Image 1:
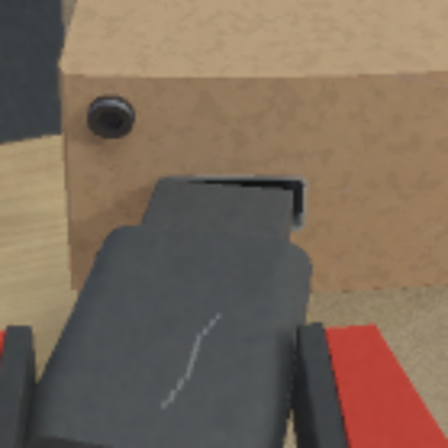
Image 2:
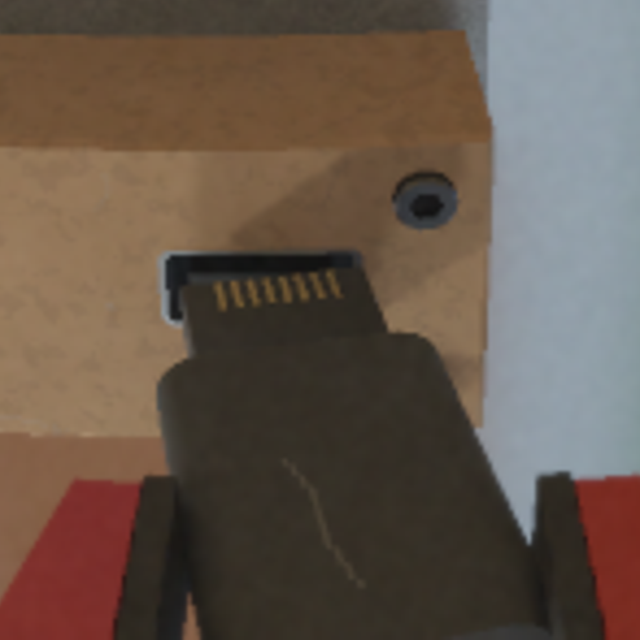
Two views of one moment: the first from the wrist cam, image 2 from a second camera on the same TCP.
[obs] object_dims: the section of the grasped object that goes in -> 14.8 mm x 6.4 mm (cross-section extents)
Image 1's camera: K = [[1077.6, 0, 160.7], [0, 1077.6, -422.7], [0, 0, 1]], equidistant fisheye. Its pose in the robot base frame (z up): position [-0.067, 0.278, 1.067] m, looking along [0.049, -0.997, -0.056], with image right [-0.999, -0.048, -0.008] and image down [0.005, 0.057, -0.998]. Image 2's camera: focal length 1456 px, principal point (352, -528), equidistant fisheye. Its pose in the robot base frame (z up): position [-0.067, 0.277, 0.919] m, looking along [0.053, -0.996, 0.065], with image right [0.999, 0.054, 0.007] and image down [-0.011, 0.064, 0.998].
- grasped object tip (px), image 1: (224, 206)
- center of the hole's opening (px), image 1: (233, 204)
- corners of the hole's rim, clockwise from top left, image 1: (162, 179), (304, 179), (301, 227), (163, 228)
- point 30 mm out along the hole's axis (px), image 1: (235, 393)
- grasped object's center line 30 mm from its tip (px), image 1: (168, 391)
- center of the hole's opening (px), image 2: (261, 288)
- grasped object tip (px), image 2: (273, 305)
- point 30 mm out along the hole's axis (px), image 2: (262, 542)
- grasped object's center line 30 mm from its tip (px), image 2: (354, 561)
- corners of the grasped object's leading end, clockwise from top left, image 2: (179, 283), (363, 263), (364, 323), (184, 343)
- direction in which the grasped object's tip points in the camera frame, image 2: [-0.21, -0.08, 0.97]
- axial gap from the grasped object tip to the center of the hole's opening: 1 mm
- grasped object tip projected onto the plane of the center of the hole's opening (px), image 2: (273, 295)
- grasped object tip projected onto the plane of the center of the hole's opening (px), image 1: (224, 199)

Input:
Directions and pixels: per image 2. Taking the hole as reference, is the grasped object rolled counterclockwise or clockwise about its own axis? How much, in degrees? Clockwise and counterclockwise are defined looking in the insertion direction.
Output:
0.0 degrees

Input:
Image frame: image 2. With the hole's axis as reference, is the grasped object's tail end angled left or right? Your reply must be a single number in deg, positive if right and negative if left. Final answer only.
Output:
+9.3

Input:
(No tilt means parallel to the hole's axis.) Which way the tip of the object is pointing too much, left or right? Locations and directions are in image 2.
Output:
It points too much to the left.

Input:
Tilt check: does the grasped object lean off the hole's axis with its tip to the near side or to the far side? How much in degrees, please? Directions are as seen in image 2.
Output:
near side, 0.5 degrees

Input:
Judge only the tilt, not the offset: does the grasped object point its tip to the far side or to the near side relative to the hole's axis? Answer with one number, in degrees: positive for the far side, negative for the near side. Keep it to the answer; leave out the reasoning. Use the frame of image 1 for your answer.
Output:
+1.0

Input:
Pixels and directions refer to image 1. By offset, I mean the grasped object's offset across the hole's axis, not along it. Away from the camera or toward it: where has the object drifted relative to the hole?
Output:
Toward it
